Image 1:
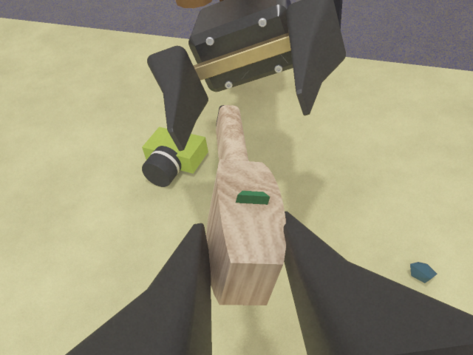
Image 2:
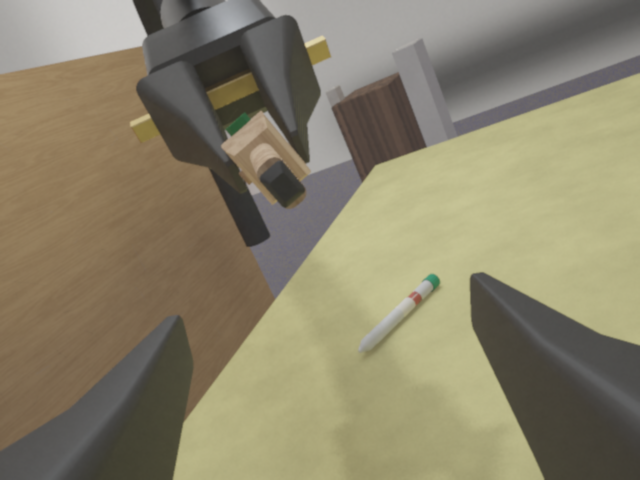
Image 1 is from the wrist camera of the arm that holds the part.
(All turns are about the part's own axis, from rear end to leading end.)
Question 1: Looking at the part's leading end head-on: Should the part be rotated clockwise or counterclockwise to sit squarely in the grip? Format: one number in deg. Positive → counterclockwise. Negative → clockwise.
-16

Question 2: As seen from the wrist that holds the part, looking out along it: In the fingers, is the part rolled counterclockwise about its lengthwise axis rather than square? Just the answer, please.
No

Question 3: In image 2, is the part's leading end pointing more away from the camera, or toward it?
Toward
